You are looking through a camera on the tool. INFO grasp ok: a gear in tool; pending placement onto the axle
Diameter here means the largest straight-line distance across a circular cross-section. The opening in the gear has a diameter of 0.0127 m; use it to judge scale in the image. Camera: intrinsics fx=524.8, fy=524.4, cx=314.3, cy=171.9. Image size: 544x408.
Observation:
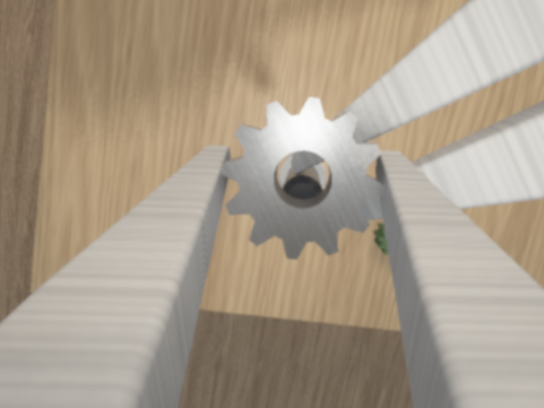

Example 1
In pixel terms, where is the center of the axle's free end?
[302, 197]
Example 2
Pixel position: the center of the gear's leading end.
[303, 173]
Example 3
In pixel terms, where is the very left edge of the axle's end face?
[287, 197]
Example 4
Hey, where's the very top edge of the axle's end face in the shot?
[302, 183]
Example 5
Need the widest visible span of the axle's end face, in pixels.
29 px
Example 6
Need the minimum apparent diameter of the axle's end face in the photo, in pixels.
28 px
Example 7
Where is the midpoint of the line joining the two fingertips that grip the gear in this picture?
[303, 158]
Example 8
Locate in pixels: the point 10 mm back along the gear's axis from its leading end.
[303, 177]
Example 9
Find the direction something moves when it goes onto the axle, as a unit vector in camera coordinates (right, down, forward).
[-0.02, -0.09, 1.00]
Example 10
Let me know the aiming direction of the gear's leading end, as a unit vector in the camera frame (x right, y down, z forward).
[-0.02, -0.09, 1.00]
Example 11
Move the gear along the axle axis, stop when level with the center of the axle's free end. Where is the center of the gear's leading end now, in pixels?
[303, 170]
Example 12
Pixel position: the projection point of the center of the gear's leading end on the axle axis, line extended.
[302, 201]
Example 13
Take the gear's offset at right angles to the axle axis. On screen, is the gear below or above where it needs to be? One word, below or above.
above
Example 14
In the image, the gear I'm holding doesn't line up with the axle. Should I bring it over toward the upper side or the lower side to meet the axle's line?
lower
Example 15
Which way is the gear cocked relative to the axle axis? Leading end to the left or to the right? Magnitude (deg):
0 deg
